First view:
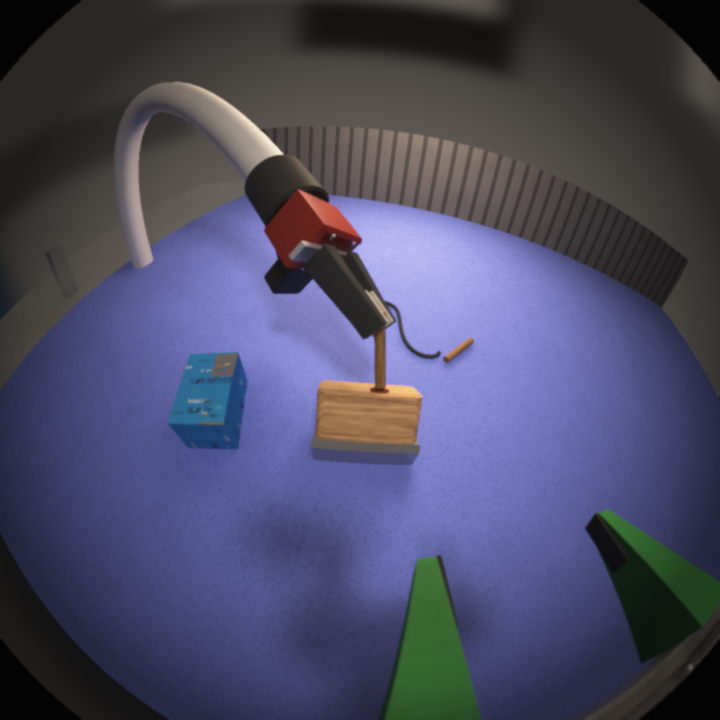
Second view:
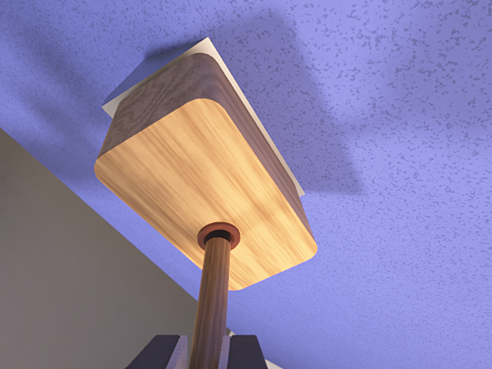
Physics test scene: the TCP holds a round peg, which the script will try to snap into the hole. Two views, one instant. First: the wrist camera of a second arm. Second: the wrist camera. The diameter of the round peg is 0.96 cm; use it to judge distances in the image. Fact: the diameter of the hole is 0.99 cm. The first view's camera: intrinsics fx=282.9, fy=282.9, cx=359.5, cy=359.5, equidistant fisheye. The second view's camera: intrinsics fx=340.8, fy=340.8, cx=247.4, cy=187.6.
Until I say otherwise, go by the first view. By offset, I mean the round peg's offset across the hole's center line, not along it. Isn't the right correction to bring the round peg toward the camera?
No
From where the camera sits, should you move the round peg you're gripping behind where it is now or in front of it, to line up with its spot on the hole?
Behind
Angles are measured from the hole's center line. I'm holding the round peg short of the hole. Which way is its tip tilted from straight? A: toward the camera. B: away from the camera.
B
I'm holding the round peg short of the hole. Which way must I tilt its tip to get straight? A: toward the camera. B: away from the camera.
A
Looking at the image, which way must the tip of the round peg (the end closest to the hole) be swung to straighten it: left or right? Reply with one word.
left
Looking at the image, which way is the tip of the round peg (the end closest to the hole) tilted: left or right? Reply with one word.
right
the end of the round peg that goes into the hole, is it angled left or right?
right
